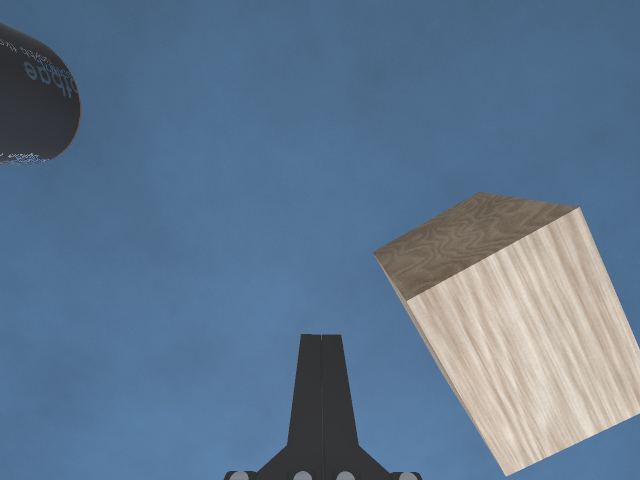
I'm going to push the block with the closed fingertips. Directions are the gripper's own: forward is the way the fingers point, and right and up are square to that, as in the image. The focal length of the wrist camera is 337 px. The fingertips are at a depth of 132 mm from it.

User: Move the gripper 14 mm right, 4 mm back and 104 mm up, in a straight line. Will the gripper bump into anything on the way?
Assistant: No.

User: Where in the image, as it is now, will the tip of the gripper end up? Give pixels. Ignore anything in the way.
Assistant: (390, 40)

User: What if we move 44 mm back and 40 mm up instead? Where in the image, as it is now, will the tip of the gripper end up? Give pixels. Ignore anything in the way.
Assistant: (327, 362)

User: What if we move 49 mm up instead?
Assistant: (324, 236)

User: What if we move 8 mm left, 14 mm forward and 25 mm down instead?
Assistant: (301, 365)
